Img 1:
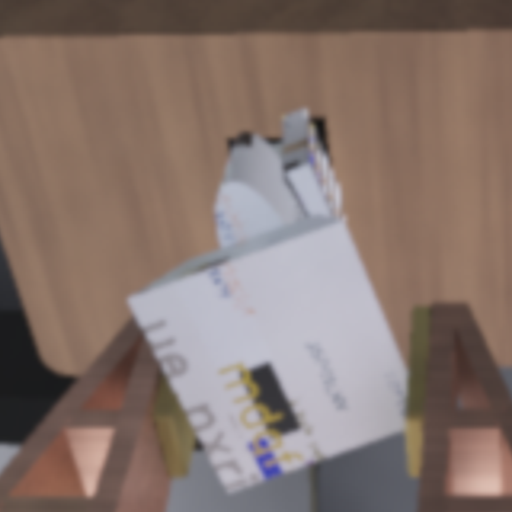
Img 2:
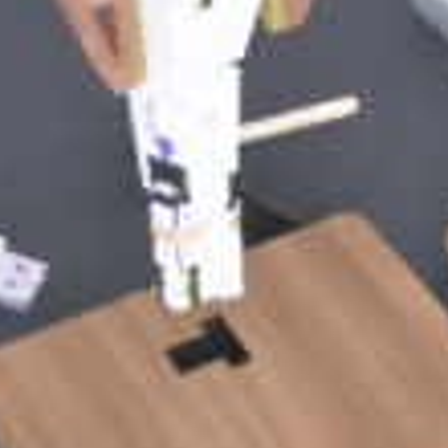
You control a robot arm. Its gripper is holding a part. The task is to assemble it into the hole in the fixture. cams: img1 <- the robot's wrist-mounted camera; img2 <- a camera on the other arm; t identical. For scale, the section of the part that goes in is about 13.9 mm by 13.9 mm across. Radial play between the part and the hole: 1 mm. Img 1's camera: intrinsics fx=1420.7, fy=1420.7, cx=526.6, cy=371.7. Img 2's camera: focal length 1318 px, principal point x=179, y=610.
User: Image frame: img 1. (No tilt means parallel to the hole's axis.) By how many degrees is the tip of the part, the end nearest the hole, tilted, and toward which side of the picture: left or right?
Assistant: 3° to the left
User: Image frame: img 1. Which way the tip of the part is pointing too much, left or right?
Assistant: It points too much to the left.
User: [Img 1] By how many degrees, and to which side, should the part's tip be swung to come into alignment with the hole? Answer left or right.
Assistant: 3 degrees, right
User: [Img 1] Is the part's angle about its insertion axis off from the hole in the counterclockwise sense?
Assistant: Yes.
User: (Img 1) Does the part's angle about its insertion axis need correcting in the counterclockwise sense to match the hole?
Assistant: No.
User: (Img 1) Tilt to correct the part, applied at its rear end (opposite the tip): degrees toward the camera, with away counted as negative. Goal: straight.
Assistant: -18°
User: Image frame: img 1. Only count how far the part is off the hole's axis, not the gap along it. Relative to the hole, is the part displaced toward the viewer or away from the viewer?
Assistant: Toward the viewer
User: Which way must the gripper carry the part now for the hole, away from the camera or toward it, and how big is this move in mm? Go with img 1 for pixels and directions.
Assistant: Away from the camera, 6 mm.
